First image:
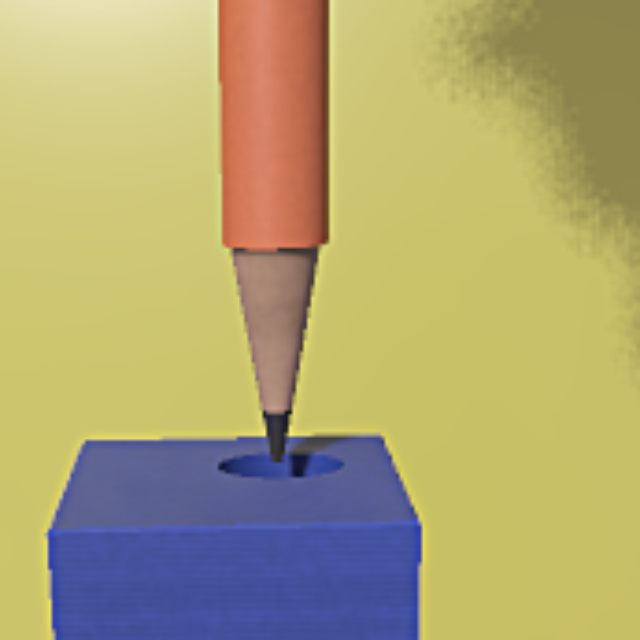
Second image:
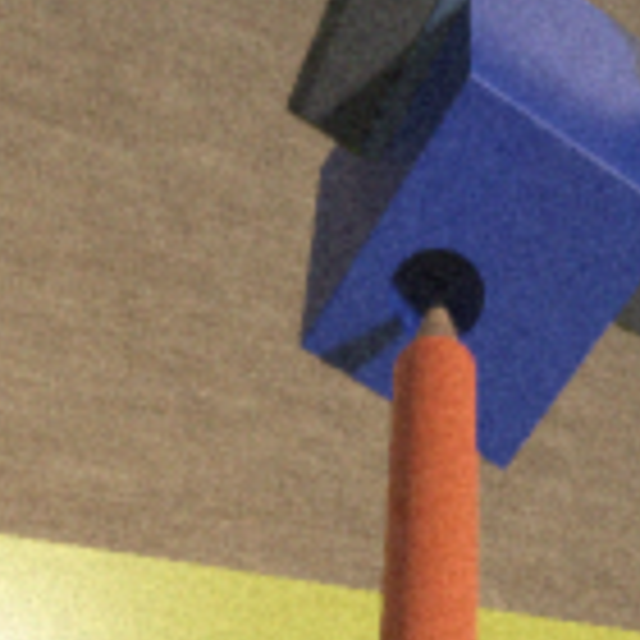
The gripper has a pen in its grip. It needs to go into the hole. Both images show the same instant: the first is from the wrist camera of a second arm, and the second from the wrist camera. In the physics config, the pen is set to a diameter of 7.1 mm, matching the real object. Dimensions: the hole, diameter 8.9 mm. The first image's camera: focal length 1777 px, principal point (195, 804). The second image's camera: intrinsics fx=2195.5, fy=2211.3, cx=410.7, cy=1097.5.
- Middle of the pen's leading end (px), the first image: (277, 462)
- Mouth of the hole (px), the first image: (280, 465)
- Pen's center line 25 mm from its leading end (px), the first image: (273, 79)
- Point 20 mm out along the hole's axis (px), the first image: (277, 163)
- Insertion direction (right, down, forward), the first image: [0.03, 0.93, 0.38]
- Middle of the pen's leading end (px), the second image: (436, 301)
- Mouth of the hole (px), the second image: (436, 296)
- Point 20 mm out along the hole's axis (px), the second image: (434, 399)
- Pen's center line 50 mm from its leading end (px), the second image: (429, 594)
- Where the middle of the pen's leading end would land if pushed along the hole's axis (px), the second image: (436, 300)
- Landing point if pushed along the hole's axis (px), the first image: (277, 464)
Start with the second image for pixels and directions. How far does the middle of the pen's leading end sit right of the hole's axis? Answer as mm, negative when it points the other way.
0.0
